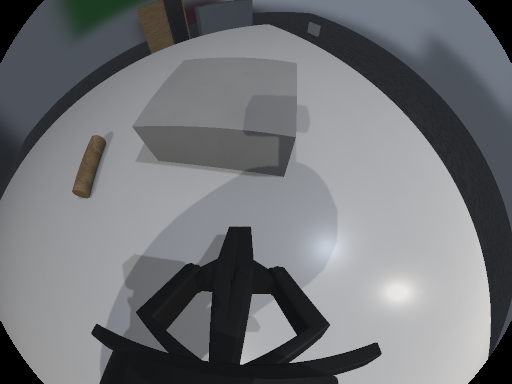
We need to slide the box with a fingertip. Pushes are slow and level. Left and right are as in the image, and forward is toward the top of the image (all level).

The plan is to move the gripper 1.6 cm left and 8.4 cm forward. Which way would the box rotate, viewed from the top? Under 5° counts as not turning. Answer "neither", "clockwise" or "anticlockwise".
neither

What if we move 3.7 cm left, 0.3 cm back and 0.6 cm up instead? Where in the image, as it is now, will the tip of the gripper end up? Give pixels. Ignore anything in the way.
[184, 234]
